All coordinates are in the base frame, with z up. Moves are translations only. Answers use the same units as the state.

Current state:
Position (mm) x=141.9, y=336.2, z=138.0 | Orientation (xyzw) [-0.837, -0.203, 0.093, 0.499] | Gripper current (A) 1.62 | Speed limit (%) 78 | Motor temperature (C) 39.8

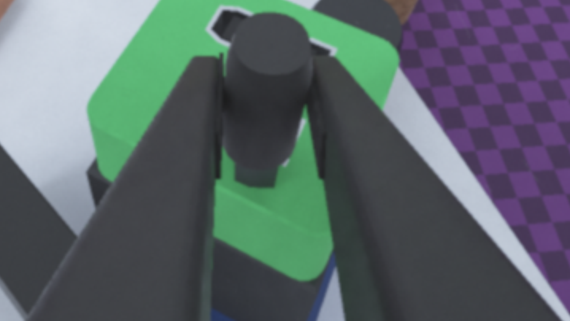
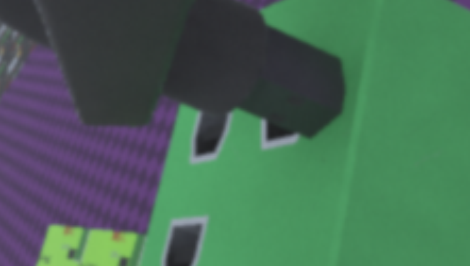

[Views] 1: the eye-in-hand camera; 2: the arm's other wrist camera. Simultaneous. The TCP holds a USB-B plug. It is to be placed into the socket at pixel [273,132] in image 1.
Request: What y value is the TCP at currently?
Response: 336.2
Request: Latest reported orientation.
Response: [-0.837, -0.203, 0.093, 0.499]
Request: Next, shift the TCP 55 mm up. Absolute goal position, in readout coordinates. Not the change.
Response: x=141.9, y=336.2, z=193.0
